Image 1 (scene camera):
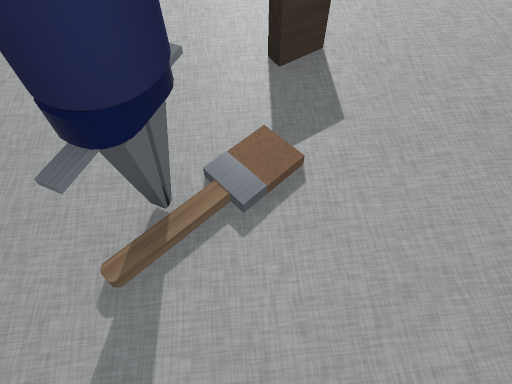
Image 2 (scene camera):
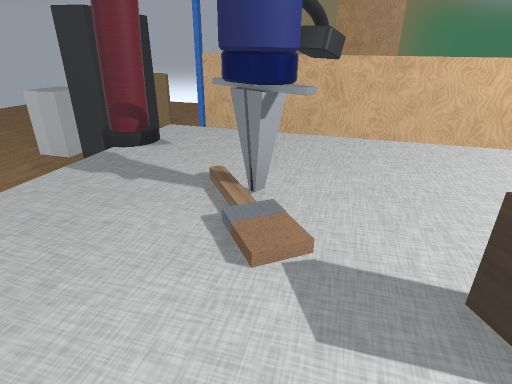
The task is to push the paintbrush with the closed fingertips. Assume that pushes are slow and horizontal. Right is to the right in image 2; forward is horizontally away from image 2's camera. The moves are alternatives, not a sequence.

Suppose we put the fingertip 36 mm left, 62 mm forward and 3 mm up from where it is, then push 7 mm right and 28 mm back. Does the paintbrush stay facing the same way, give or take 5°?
Yes

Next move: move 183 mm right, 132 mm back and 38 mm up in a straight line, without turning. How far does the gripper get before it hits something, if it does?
All the way

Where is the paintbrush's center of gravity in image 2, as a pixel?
(248, 210)

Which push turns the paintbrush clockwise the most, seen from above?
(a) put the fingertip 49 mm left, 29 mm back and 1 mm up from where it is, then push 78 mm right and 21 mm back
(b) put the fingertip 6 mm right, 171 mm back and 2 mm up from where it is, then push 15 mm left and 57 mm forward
(a)

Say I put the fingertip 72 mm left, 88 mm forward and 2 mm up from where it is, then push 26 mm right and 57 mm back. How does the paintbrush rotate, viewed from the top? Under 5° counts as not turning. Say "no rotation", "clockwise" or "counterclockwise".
no rotation

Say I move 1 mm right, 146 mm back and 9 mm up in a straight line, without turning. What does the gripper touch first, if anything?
The paintbrush

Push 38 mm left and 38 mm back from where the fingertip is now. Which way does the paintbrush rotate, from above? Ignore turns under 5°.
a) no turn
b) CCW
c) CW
b

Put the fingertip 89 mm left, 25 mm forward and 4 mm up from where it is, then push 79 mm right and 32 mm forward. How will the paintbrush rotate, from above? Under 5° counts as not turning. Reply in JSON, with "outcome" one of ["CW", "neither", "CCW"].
{"outcome": "CW"}

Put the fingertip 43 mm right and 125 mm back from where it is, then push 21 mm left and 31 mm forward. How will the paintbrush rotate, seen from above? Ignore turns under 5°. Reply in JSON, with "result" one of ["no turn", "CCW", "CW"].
{"result": "no turn"}

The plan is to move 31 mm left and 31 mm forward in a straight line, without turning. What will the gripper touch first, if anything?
The paintbrush

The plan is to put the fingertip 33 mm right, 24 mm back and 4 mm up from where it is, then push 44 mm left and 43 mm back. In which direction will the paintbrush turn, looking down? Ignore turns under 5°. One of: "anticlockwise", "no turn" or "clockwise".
clockwise

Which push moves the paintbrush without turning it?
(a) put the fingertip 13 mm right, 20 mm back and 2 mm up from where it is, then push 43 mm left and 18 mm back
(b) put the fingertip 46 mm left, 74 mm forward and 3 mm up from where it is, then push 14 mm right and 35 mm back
(b)

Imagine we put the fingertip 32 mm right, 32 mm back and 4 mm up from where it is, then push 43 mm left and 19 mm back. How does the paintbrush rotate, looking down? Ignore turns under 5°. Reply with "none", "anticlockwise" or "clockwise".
none
